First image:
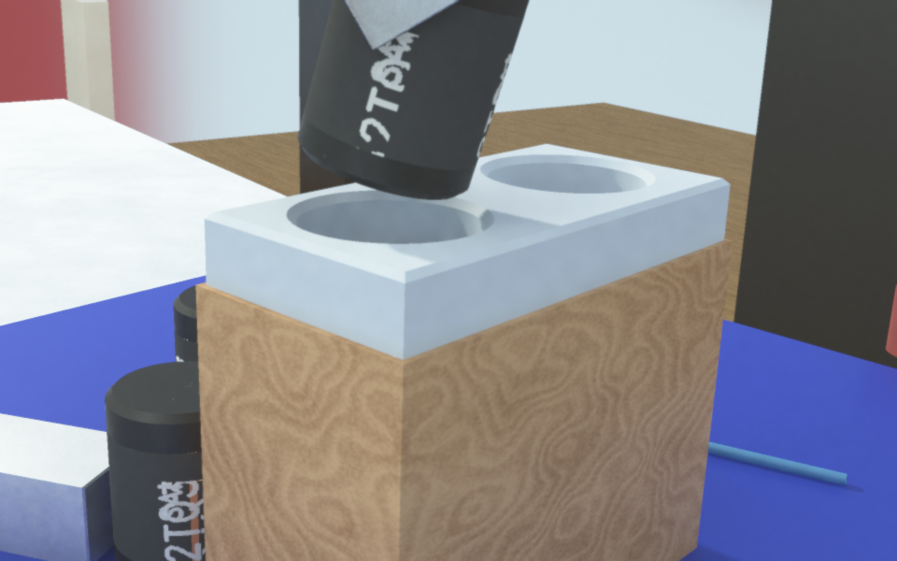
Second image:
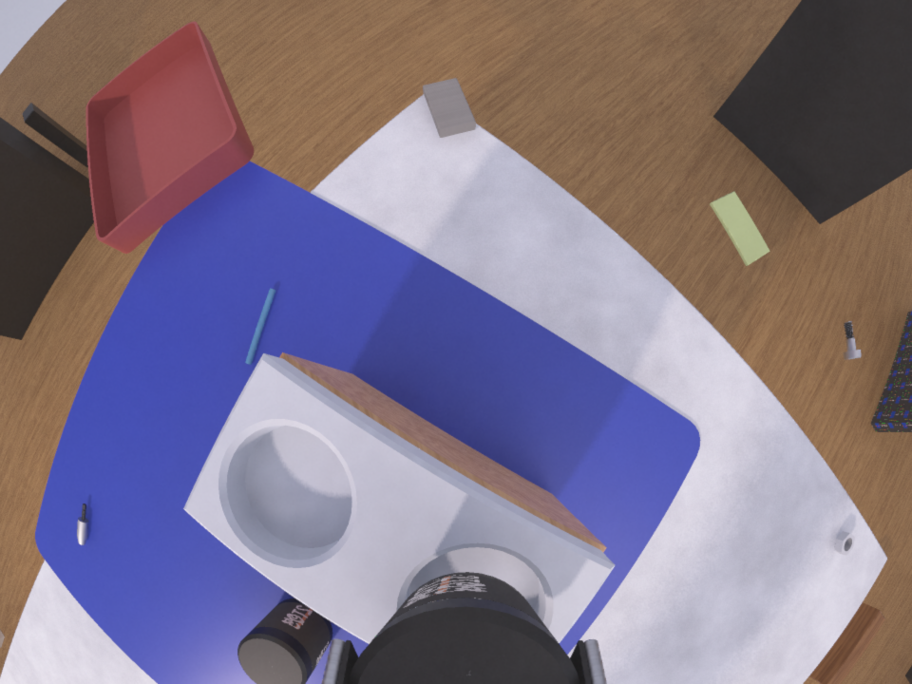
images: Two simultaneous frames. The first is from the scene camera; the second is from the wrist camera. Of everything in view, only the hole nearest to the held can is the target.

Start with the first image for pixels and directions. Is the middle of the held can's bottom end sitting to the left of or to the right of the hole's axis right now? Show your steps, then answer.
Leading end at x=381, y=168, hole at x=391, y=214
Gap along the axis ≈ 9.9 mm
Pushed straight in, it lands at x=381, y=210
Its miss has a component of 9.9 px to the left
Scale that way ≈ 4.4 px/mm
Offset = 9.9 / 4.4 = 2.2 mm
So: left
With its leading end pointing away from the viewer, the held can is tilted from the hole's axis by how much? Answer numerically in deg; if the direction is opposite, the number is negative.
3
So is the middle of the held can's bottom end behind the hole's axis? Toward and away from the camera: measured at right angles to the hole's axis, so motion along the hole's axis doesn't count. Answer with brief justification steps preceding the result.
The first image: leading end at x=381, y=168, hole at x=391, y=214
The second image: leading end at x=466, y=637, hole at x=475, y=613
Let g be the gap along the axis, d the offset away from the first image's camera, and s the offset to the right in the first image
s ≈ -2.2 mm
In the first image it looks 10.4 mm out along the axis: 0.97 g + 0.26 d = 10.4
In the second image it looks -2.9 mm across the axis (right is positive): -0.98 d - 0.18 s = -2.9
Solving: g = 9.8 mm, d = 3.4 mm
So: yes
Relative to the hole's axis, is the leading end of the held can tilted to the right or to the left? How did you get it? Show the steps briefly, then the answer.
Leading end at x=381, y=168
30 mm back along its center line: x=419, y=39
If it were straight, that would be at x=384, y=33
The difference has a component of 35.5 px to the right
At about 4.6 px/mm, that's 35.5 / 4.6 = 7.7 mm
Its tail end leans asin(7.7 / 30) = 15° that way, so its leading end points to the left
So: left
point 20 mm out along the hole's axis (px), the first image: x=392, y=127
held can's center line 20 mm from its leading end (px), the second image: x=465, y=659
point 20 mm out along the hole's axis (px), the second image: x=477, y=647
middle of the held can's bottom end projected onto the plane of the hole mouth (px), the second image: x=465, y=621
